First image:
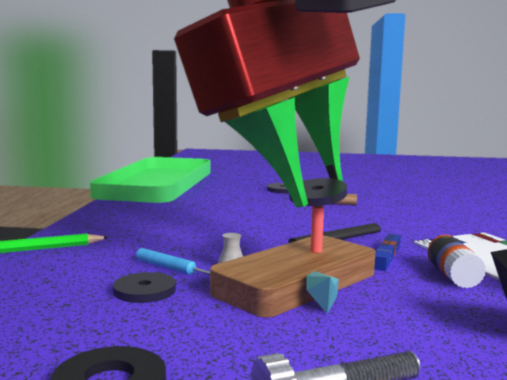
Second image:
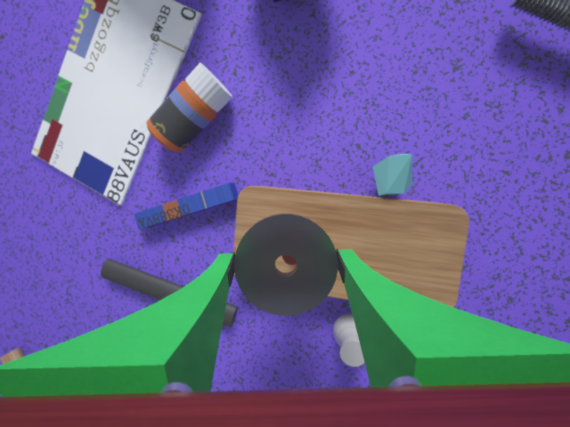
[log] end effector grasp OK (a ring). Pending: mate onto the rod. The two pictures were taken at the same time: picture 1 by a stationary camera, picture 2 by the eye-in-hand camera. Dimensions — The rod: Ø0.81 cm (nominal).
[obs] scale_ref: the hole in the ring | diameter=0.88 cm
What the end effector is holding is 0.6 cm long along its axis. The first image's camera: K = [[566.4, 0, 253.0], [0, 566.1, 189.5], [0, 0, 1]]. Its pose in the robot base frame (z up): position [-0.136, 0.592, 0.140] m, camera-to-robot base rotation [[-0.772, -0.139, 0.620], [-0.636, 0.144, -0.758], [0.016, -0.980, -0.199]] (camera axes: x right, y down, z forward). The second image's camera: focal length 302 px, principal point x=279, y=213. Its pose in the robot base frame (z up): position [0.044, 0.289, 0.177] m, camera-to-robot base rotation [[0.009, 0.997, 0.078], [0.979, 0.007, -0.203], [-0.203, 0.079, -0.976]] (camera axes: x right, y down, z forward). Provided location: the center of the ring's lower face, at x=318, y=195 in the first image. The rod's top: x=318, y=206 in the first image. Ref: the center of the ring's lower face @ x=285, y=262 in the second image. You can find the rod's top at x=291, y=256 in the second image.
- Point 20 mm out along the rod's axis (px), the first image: x=319, y=177
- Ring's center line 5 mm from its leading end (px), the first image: x=317, y=188
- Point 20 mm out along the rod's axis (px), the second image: x=282, y=268
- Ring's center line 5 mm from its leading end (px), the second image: x=285, y=265
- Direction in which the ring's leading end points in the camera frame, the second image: [0.01, -0.09, 1.00]
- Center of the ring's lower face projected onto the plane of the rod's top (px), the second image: x=288, y=258
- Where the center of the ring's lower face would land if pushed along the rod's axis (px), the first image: x=317, y=205
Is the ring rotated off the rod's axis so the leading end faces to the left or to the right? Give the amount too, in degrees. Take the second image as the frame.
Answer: 10.9 deg left
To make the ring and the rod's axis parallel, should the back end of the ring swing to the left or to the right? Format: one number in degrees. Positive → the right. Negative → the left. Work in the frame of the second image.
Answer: -10.9
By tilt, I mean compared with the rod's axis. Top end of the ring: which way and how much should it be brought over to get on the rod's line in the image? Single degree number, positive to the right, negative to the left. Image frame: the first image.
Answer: 6.6°
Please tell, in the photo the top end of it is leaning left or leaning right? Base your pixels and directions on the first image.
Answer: left
